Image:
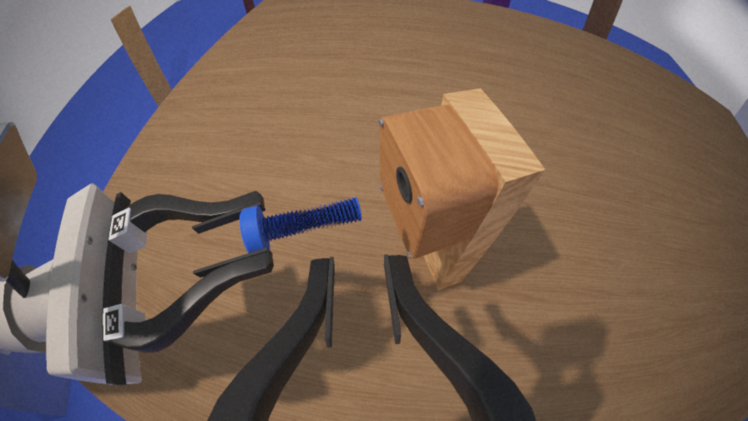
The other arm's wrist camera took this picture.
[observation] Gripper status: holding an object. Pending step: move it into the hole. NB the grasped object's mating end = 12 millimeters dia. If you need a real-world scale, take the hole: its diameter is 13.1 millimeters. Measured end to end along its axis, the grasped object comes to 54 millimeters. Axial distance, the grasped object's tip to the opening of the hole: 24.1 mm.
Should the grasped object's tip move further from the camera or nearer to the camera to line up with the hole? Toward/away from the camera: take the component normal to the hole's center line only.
Further

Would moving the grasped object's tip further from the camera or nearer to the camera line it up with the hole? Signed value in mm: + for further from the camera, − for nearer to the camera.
3.2

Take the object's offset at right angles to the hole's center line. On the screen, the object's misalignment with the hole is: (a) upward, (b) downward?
(b) downward

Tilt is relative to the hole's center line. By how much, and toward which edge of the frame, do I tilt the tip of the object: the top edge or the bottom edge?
3.8° toward the top edge

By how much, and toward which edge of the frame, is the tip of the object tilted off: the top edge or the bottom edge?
3.8° toward the bottom edge
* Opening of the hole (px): (402, 185)
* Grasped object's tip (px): (358, 208)
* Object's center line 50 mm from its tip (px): (254, 231)
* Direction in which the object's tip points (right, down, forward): [0.96, -0.21, 0.19]
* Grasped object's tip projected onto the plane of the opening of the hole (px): (406, 194)
